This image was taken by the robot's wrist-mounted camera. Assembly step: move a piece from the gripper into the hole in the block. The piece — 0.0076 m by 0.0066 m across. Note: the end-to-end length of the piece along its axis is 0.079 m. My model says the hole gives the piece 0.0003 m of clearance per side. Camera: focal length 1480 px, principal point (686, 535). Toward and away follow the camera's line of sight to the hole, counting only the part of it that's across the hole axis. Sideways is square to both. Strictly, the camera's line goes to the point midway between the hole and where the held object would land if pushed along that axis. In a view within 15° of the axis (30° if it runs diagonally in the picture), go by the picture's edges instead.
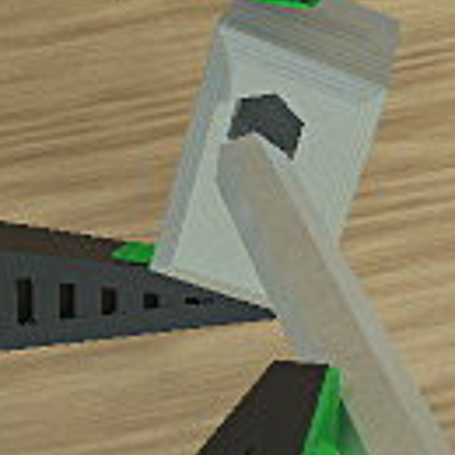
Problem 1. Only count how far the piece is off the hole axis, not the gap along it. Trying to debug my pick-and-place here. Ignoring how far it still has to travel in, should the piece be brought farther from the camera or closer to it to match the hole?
Closer

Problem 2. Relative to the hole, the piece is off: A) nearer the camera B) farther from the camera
B

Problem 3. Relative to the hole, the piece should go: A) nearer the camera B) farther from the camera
A

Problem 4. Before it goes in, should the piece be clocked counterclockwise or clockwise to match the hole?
clockwise

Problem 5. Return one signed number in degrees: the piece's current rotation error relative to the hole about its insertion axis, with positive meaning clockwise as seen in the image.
-9

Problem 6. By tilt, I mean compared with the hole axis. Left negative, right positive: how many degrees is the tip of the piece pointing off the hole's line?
-18°

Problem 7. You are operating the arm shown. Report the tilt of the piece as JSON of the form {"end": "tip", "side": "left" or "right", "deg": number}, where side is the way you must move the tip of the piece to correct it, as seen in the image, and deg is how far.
{"end": "tip", "side": "right", "deg": 18}
